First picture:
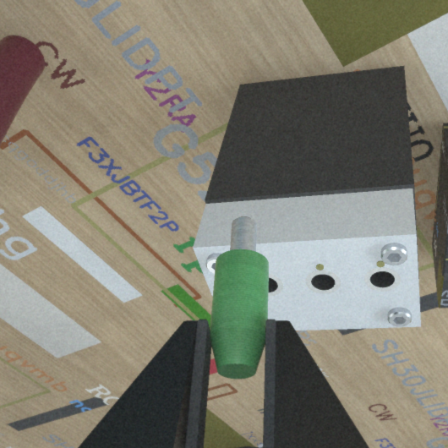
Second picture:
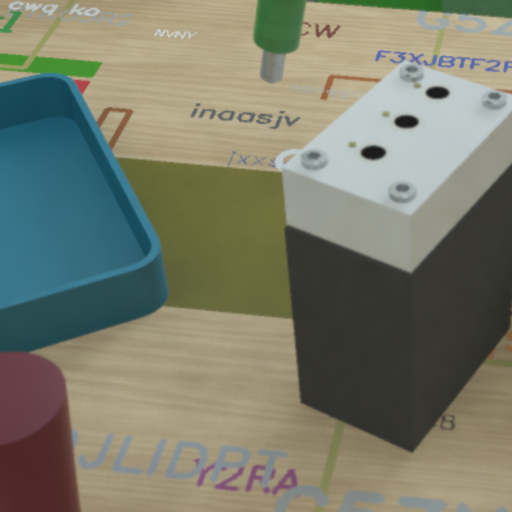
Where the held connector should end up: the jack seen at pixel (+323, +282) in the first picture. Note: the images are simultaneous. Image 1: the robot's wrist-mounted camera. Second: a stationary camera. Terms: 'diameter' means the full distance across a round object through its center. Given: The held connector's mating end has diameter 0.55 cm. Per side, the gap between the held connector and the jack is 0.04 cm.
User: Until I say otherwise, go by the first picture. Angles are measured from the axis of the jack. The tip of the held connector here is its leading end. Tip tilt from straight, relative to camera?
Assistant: 10° toward the camera.
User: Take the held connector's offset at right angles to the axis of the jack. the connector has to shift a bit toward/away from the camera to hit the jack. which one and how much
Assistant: away, 26.2 mm
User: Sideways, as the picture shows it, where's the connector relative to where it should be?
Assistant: Too far left
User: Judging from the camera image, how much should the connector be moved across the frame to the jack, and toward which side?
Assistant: 20.4 mm toward the right
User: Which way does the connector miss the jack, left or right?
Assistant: left
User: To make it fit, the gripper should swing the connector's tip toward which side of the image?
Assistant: Right
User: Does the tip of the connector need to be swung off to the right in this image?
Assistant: Yes.
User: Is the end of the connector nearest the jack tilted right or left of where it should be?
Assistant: left
